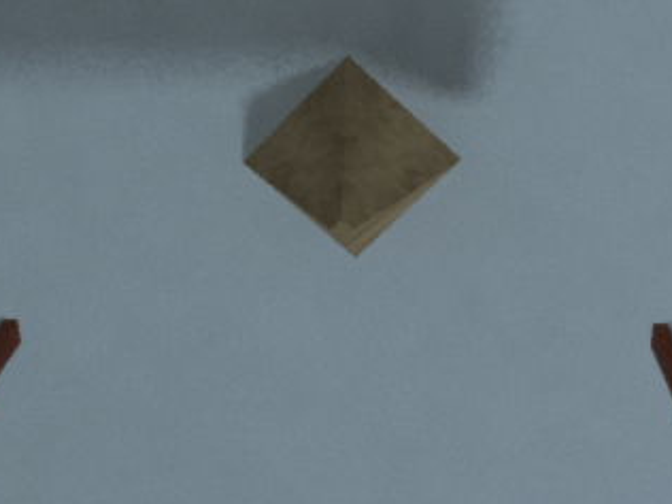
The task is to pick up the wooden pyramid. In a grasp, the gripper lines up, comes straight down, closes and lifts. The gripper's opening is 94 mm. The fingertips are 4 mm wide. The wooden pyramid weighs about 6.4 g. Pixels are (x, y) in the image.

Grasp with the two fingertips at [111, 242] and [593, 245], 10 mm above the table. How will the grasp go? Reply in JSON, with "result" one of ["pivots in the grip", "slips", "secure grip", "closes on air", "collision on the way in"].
{"result": "slips"}
